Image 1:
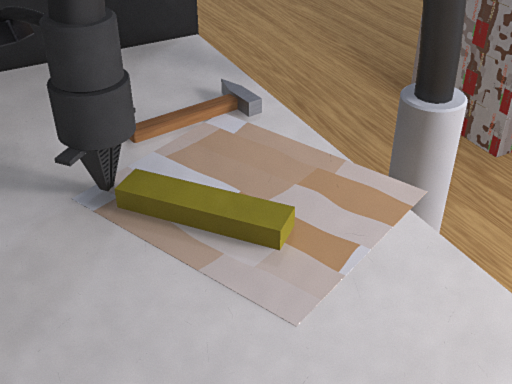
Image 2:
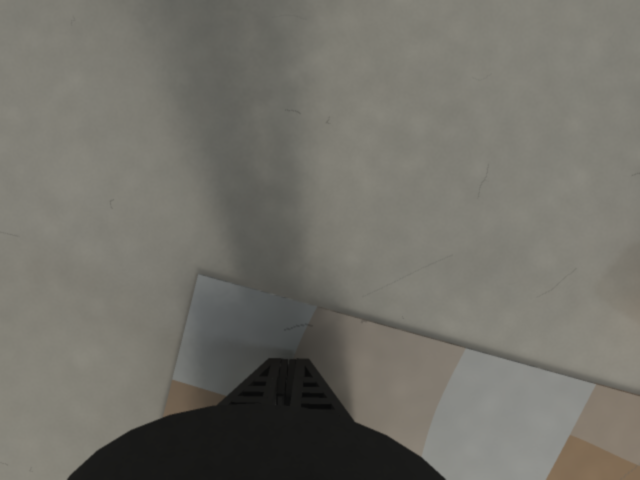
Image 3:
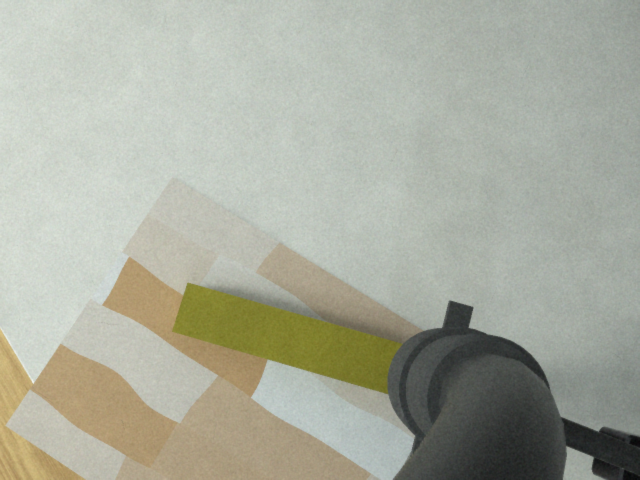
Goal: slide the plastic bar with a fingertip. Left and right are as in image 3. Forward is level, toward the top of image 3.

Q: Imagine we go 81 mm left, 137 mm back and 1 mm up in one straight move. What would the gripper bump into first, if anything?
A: Nothing
